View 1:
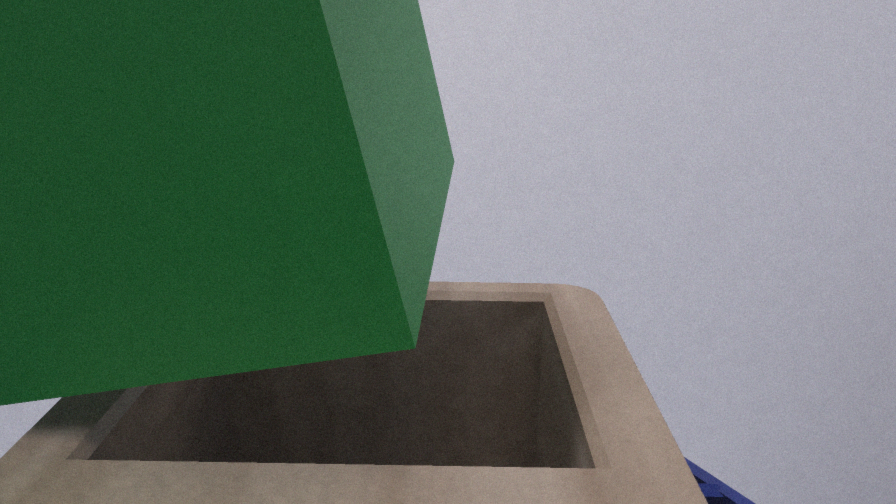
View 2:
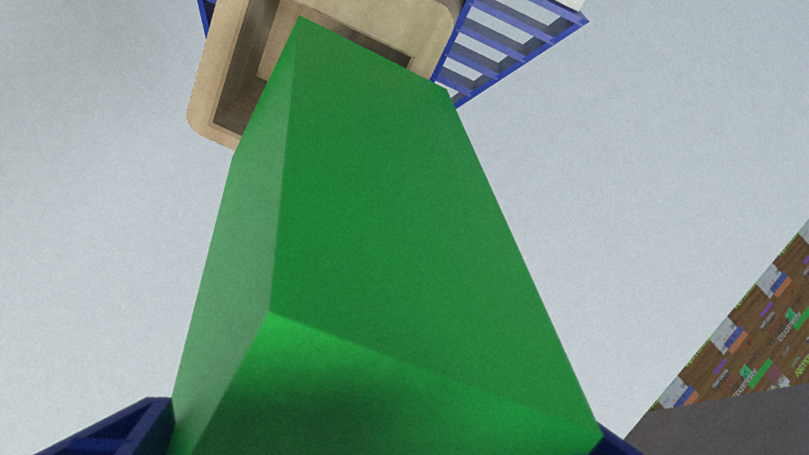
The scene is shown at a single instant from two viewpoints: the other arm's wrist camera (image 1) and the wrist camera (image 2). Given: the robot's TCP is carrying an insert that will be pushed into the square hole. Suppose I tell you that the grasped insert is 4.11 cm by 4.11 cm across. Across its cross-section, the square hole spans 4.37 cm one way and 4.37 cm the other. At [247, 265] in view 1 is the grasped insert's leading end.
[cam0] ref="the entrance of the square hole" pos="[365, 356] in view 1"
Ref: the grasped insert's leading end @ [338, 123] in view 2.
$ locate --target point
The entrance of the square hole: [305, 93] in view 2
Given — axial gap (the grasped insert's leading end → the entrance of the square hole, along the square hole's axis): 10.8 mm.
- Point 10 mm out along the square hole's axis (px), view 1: [364, 269]
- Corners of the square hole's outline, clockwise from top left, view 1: [220, 289], [544, 294], [597, 462], [82, 453]
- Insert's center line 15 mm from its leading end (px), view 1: [199, 130]
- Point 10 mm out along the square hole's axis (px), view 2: [294, 108]
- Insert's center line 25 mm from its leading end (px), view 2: [340, 162]
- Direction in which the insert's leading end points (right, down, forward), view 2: [-0.09, -0.48, 0.87]
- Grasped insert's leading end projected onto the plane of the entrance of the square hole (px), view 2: [348, 106]
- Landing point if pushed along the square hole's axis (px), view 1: [252, 361]
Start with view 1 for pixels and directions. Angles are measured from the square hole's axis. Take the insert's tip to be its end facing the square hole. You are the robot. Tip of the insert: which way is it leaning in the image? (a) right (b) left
a
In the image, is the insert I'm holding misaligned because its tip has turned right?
Yes
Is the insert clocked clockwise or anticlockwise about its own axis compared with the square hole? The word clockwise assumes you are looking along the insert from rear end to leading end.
Clockwise
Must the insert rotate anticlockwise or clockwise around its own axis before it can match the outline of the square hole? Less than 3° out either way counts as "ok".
Anticlockwise
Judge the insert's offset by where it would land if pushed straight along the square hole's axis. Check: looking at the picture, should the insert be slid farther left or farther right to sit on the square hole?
Farther right
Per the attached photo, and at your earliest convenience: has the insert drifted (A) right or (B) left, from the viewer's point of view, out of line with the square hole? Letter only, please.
B
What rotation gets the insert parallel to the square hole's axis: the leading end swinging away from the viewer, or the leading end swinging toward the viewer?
Toward
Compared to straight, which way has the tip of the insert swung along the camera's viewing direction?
Away from the camera
